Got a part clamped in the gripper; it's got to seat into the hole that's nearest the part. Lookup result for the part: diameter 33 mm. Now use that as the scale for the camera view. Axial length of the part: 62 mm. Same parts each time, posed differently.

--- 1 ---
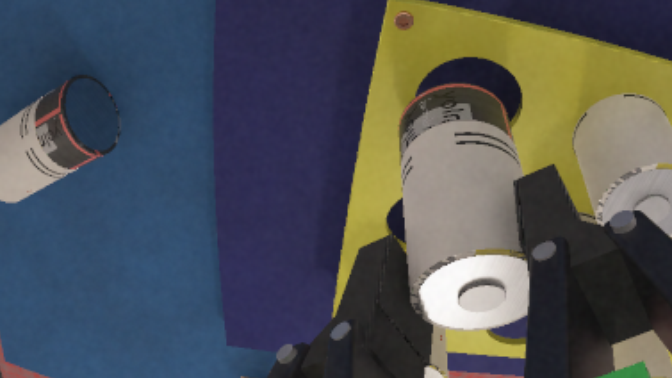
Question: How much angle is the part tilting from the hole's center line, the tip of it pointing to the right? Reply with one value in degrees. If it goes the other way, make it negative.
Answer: -3.2

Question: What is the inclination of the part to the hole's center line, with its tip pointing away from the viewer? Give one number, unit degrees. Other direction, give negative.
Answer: -4.7

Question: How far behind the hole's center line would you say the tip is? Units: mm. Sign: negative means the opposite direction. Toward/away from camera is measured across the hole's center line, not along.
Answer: 2.1
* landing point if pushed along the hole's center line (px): x=452, y=111
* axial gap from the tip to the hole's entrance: 8.2 mm

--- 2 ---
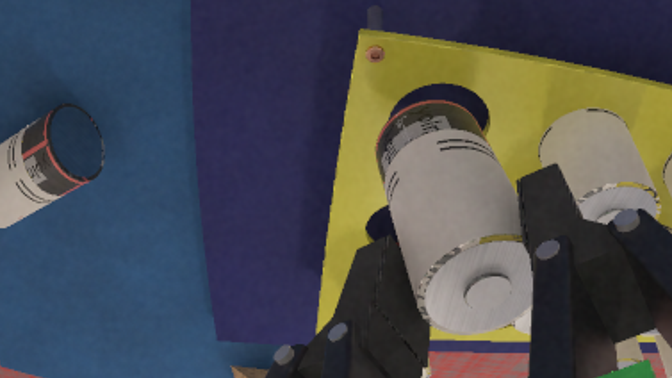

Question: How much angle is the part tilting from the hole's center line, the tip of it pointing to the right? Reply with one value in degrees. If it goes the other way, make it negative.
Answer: -9.1

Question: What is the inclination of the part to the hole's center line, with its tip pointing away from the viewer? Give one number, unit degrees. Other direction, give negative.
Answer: 6.8

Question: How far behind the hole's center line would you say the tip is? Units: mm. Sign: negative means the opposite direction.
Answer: -3.7
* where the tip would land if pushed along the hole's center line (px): x=425, y=118
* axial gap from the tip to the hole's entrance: 14.0 mm
